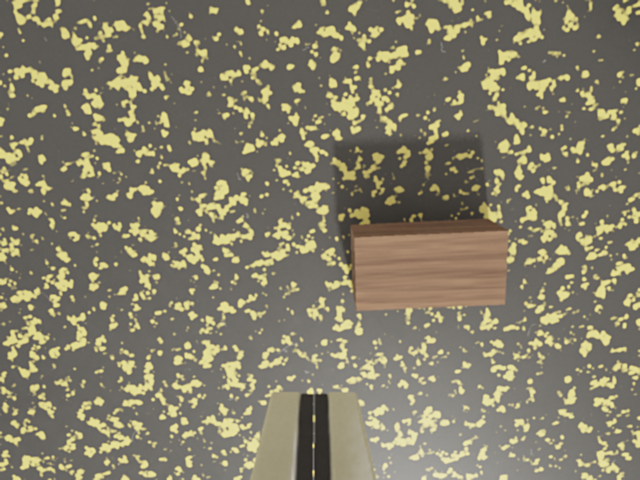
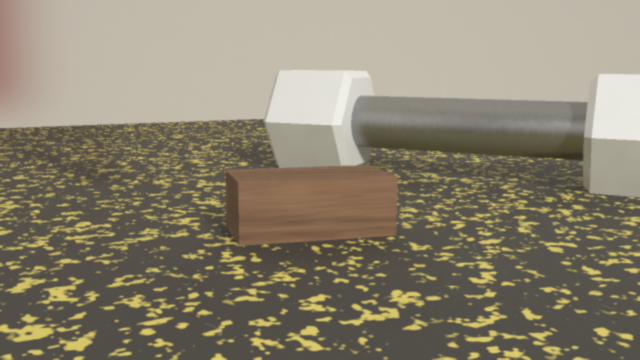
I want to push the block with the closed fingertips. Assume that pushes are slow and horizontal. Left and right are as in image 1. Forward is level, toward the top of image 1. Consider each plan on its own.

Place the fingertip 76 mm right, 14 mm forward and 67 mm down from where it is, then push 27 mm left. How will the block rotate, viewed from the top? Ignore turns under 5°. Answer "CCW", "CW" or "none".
none

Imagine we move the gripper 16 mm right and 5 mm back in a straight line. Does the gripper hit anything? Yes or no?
No

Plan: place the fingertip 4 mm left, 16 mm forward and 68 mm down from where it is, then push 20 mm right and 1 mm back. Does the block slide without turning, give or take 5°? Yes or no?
Yes

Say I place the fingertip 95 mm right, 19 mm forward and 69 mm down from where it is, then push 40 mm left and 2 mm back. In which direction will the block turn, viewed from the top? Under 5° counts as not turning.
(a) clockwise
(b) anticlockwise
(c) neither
c

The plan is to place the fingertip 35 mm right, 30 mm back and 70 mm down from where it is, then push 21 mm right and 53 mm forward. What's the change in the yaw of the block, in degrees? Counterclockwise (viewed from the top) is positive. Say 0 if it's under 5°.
49

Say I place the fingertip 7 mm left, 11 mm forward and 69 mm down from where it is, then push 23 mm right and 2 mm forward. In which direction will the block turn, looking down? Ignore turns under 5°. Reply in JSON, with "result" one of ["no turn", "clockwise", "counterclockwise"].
{"result": "no turn"}

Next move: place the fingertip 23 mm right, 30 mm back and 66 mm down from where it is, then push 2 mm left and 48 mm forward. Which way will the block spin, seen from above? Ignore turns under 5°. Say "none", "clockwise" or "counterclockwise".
clockwise

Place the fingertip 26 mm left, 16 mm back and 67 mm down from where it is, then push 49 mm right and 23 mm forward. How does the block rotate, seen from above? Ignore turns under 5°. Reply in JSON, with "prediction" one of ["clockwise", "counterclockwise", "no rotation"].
{"prediction": "no rotation"}
